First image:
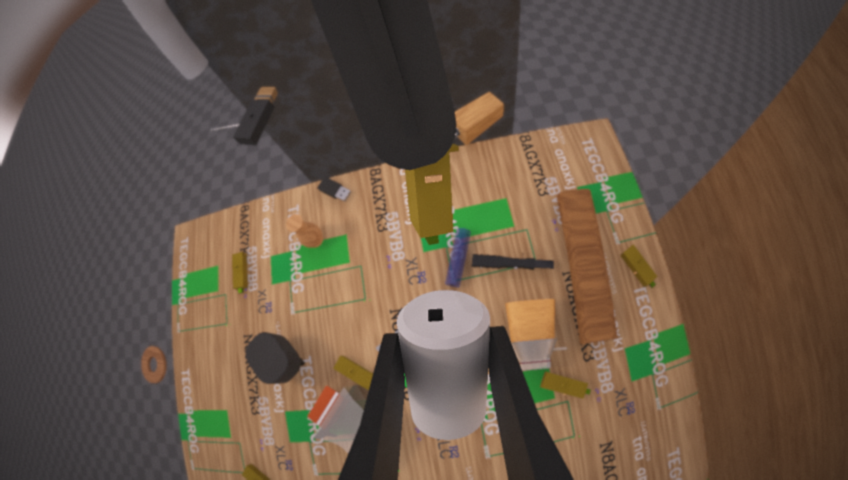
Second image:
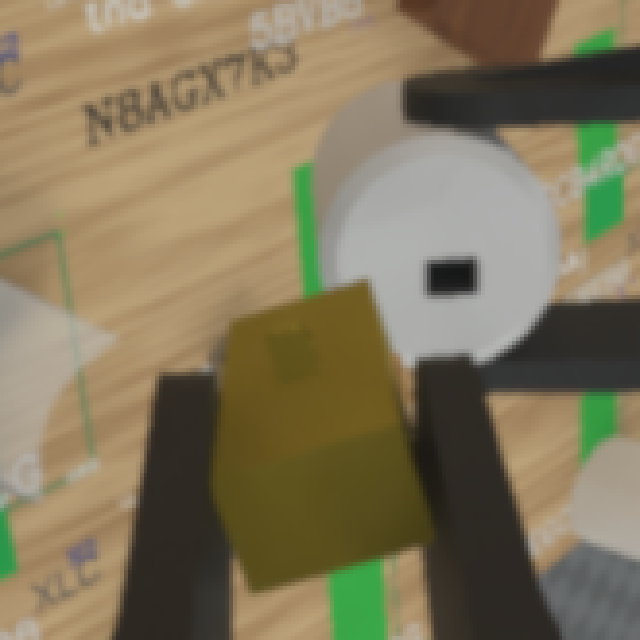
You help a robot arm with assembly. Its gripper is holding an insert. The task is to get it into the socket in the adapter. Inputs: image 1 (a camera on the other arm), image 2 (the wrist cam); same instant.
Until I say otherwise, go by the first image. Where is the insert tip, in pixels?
(431, 241)
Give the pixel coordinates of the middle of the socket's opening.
(435, 315)
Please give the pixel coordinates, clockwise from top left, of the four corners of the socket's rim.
(428, 309), (441, 308), (442, 320), (429, 321)
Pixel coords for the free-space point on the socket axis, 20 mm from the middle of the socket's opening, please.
(430, 251)
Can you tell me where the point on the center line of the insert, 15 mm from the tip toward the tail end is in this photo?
(428, 192)
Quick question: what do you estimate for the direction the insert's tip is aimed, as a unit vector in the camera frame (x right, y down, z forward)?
[0.08, 0.89, 0.44]
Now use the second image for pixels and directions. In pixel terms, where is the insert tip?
(313, 328)
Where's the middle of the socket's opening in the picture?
(451, 277)
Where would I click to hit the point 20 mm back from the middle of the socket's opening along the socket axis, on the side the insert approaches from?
(475, 334)
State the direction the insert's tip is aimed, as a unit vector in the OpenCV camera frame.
[0.03, -0.11, 0.99]
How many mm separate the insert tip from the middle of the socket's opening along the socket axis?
15.4 mm
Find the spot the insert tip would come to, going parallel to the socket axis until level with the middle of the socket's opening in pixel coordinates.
(310, 285)
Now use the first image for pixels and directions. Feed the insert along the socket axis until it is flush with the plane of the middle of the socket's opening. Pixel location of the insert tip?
(435, 285)
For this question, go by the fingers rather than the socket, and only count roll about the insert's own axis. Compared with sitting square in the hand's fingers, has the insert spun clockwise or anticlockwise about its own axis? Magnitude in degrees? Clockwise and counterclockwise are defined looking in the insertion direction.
Anticlockwise, 14°
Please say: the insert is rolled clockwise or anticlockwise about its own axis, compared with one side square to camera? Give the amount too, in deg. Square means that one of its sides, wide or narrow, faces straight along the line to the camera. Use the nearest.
Anticlockwise, 13°
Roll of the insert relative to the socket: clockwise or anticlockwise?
Anticlockwise
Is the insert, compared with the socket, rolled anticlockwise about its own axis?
Yes
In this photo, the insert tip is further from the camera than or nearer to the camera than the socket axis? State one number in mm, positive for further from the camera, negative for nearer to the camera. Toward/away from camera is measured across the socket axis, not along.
15.0
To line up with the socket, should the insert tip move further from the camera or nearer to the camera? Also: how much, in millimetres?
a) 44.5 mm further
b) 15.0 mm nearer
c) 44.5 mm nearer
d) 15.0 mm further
b
